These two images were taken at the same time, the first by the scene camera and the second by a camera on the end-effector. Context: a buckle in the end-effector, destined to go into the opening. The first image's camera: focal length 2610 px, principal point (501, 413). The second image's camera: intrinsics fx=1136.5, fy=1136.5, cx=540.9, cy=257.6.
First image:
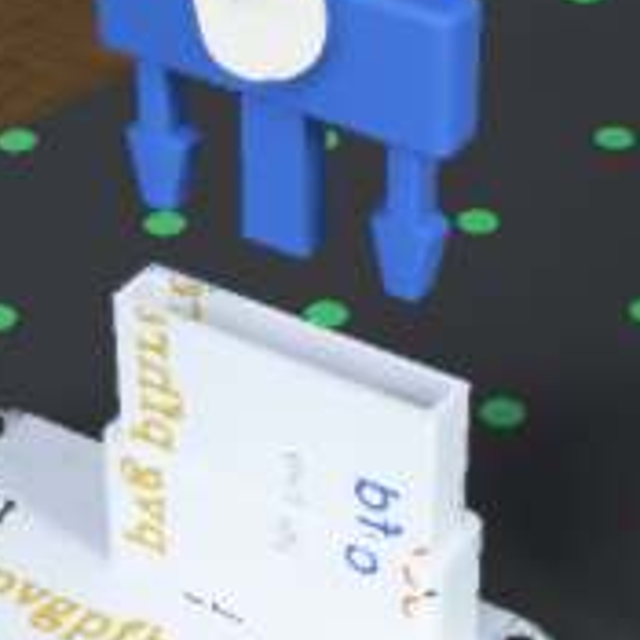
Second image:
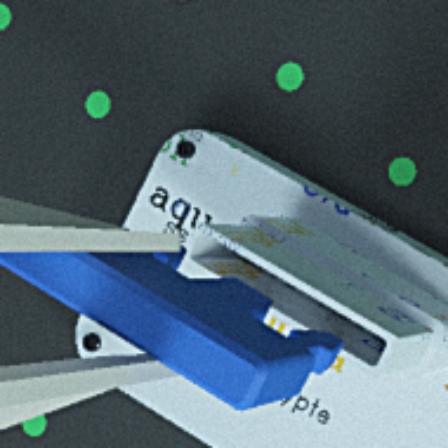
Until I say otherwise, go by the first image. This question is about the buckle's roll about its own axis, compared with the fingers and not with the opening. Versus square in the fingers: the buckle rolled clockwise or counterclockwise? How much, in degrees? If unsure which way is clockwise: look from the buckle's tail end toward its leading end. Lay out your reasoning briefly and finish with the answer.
Across its leading end, its midline runs from (152, 192) to (424, 292)
Square in the fingers, that would run from (123, 234) to (447, 249)
So it's rolled about 28° clockwise
Answer: 28 deg clockwise
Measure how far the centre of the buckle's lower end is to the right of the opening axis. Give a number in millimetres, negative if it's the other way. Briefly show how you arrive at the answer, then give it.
Leading end at (285, 241), opening at (288, 339)
Gap along the axis ≈ 12.5 mm
Pushed straight in, it lands at (286, 339)
Its miss has a component of 1.9 px left
Scale that way ≈ 9.48 px/mm
Offset = 1.9 / 9.48 = 0.2 mm
Answer: -0.2
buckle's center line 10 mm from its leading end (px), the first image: (284, 159)
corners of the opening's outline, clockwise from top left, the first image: (127, 294), (155, 272), (455, 386), (430, 412)
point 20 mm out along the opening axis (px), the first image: (287, 180)
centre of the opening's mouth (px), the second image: (286, 298)
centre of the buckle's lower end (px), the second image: (249, 300)
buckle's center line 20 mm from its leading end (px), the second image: (181, 305)
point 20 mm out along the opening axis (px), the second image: (227, 303)
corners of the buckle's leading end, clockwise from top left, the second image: (169, 237), (345, 341), (333, 365), (158, 261)
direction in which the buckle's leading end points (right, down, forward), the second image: [0.22, 0.00, 0.98]
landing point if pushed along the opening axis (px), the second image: (285, 298)
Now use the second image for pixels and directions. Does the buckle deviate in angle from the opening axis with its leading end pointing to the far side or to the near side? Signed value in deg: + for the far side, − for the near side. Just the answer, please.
0
